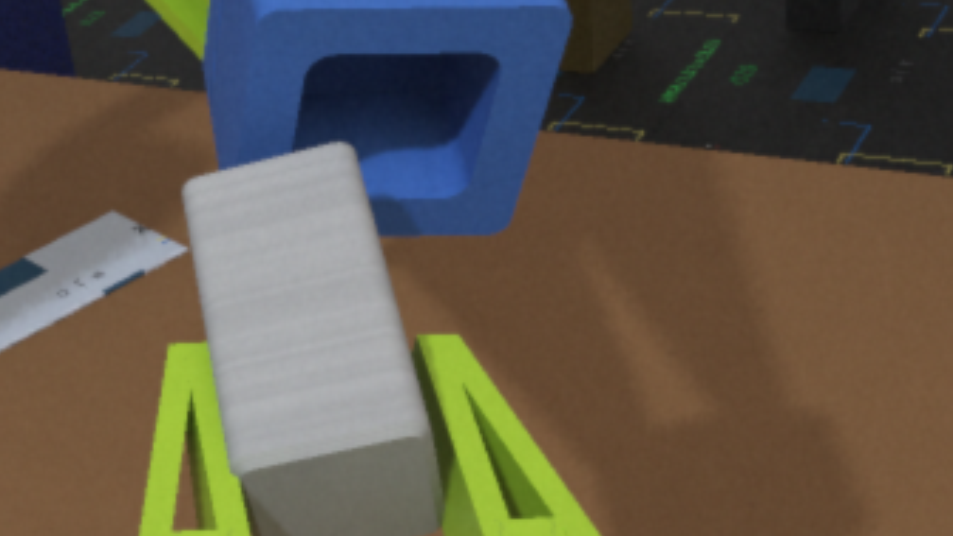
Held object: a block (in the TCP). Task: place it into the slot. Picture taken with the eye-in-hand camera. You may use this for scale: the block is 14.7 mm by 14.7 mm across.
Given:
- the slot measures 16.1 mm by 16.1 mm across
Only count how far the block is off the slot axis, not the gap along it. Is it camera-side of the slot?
No.
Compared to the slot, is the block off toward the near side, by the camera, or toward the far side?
Toward the far side, 3.6 mm.
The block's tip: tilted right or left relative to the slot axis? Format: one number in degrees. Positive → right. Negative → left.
-1
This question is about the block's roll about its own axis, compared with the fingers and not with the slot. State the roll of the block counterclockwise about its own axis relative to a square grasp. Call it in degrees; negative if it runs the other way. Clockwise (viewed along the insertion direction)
17
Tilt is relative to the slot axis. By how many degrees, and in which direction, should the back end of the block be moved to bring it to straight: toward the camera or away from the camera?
2°, toward the camera
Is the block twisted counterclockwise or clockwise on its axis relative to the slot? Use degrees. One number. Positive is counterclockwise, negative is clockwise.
17
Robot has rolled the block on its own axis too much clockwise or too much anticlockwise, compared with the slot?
anticlockwise
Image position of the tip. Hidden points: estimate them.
(277, 212)
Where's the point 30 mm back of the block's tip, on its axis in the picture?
(340, 494)
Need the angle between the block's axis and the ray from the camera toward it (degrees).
46°
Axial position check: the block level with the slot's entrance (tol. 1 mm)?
No
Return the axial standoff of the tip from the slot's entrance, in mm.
3.0 mm
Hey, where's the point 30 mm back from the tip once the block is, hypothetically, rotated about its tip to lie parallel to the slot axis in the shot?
(330, 489)
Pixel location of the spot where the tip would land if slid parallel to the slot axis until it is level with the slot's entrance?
(273, 189)
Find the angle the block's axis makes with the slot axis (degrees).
2°
